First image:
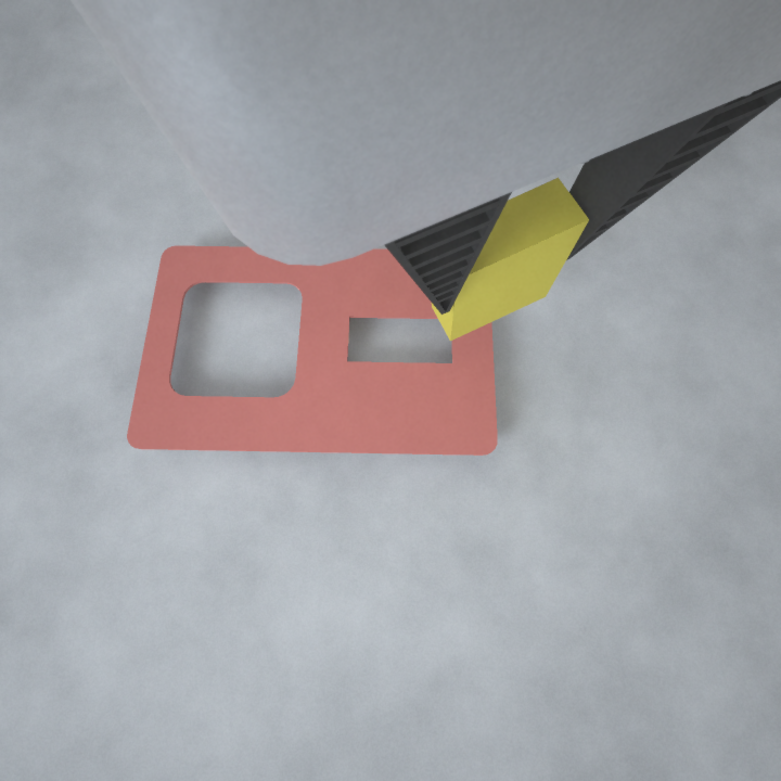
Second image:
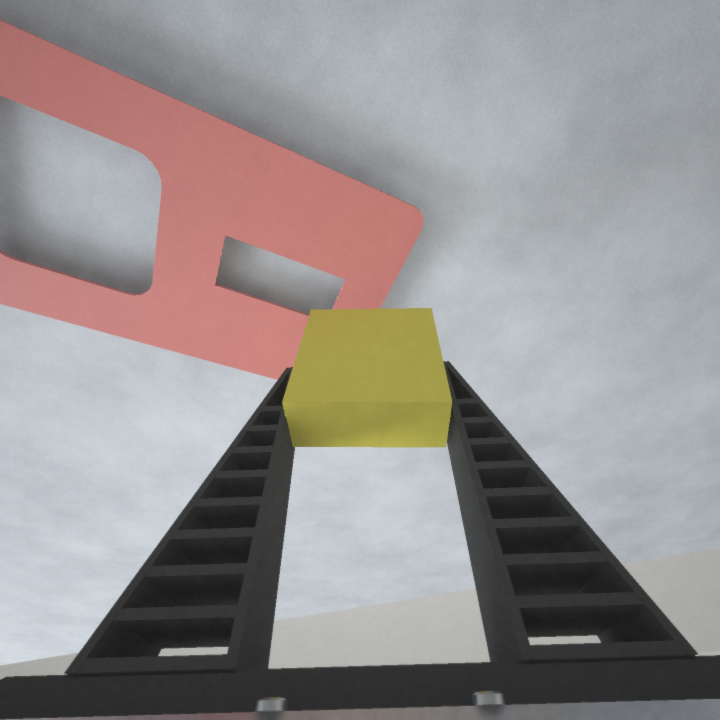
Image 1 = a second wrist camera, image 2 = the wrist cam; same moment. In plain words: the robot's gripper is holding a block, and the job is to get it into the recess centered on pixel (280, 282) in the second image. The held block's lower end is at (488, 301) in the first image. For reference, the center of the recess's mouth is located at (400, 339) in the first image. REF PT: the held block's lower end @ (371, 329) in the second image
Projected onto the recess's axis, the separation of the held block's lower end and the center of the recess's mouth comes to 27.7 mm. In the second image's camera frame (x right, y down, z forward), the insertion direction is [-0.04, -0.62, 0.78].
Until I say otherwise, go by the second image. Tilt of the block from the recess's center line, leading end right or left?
Right
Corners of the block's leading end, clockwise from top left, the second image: (310, 309), (431, 307), (428, 347), (316, 348)
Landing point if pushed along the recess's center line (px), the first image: (476, 325)
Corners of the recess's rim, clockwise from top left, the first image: (349, 316), (451, 318), (452, 363), (347, 361)
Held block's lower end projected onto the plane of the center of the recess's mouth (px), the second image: (368, 295)
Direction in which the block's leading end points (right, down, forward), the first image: [0.09, 0.27, 0.96]
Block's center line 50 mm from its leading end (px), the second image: (367, 415)
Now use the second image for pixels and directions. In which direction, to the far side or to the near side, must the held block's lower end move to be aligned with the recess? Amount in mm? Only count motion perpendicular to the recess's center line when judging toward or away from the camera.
Near side, 2 mm
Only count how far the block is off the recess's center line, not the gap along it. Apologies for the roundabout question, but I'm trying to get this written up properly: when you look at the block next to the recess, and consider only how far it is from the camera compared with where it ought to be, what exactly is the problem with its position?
It's too far from the camera
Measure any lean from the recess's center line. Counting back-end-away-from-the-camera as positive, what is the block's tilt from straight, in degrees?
-2 degrees
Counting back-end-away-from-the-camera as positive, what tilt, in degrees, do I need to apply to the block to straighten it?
2 degrees
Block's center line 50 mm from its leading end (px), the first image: (506, 235)
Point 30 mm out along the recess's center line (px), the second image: (270, 318)
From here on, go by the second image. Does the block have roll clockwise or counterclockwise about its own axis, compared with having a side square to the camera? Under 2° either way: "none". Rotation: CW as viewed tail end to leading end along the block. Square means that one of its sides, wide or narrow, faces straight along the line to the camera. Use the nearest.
Counterclockwise
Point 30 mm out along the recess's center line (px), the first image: (401, 315)
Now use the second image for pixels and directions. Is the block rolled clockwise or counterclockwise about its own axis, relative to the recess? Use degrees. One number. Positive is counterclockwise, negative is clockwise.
26
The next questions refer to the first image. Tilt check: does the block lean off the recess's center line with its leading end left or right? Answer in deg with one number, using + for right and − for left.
5
